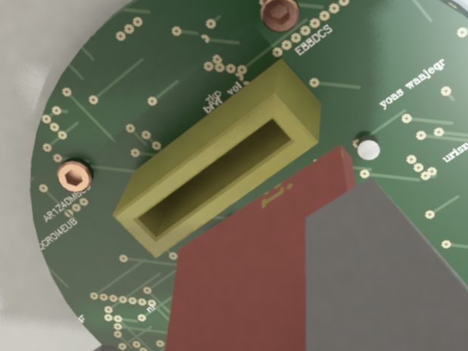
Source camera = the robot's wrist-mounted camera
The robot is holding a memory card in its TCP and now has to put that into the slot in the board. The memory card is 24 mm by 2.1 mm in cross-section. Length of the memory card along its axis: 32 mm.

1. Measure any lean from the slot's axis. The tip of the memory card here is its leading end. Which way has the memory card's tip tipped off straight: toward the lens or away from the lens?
Toward the lens, by 4°.

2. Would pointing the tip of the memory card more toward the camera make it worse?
Yes

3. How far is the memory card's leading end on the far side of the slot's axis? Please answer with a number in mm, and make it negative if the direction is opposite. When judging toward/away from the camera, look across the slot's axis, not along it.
-9.3

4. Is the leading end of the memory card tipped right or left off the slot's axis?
left

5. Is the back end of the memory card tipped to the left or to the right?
right

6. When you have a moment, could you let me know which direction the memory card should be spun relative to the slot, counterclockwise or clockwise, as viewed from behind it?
Counterclockwise

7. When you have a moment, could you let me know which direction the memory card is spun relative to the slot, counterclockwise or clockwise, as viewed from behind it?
Clockwise
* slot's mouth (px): (211, 181)
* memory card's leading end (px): (262, 203)
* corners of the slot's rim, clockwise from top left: (136, 219), (272, 119), (291, 140), (155, 238)
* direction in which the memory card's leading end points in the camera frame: [0.01, -0.47, 0.88]
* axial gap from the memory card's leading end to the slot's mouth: 17.9 mm
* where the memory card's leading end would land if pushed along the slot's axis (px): (274, 136)
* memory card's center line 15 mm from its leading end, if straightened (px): (248, 280)
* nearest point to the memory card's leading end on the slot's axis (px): (189, 253)
